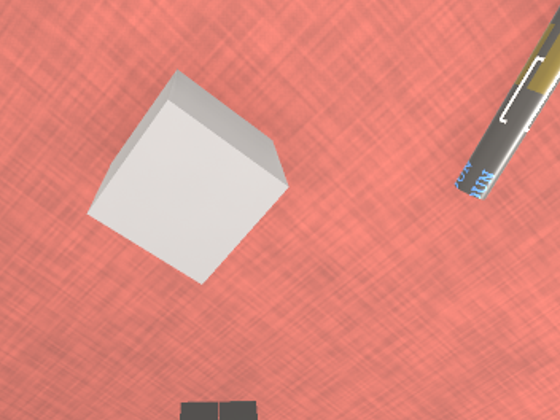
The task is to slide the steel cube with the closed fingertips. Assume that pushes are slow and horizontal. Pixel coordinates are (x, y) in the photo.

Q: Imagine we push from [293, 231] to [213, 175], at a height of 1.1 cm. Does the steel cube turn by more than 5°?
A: No.
